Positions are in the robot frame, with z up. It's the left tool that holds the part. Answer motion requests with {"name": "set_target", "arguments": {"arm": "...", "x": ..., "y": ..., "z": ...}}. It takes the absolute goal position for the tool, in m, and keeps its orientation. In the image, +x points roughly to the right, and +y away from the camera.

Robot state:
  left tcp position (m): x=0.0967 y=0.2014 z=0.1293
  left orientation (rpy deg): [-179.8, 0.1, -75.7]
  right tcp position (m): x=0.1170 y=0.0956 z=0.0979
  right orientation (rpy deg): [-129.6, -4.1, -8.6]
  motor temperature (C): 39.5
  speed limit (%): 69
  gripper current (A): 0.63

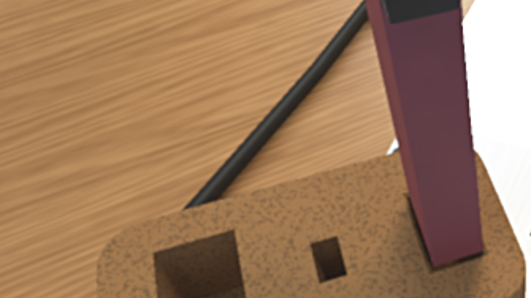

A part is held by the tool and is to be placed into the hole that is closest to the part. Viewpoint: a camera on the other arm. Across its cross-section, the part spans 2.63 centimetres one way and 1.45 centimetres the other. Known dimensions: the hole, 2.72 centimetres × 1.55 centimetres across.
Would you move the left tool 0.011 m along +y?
{"name": "set_target", "arguments": {"arm": "left", "x": 0.0967, "y": 0.2124, "z": 0.1293}}

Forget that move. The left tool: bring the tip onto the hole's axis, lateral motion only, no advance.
{"name": "set_target", "arguments": {"arm": "left", "x": 0.0964, "y": 0.2014, "z": 0.1293}}
